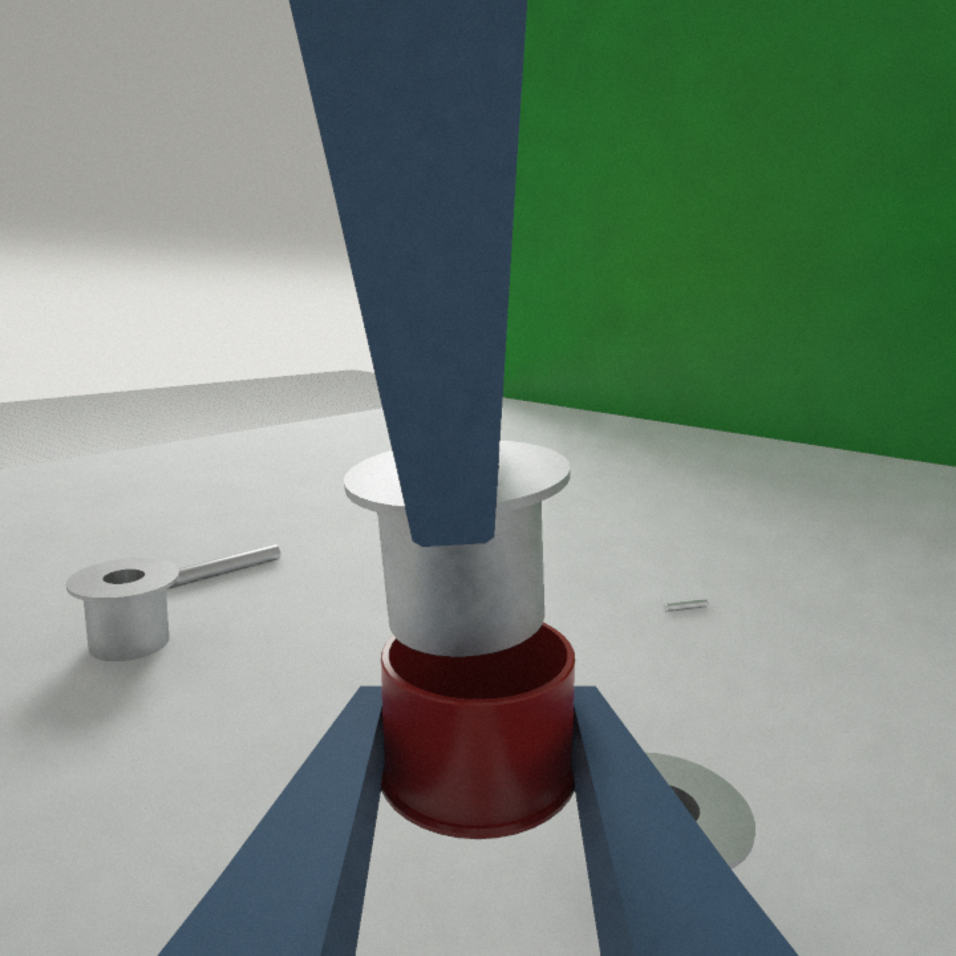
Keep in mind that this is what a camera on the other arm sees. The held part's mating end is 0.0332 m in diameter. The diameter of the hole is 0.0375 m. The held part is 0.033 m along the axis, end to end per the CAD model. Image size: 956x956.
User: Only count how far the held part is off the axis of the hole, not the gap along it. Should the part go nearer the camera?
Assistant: Yes
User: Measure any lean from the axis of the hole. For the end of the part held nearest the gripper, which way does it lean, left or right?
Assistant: left
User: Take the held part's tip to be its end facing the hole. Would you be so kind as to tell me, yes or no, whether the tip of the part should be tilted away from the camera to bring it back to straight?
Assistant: No
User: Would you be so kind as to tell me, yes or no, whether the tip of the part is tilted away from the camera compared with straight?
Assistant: Yes
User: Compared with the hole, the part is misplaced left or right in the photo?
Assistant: Left
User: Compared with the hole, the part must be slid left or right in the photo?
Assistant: Right
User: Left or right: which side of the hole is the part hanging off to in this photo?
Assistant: left
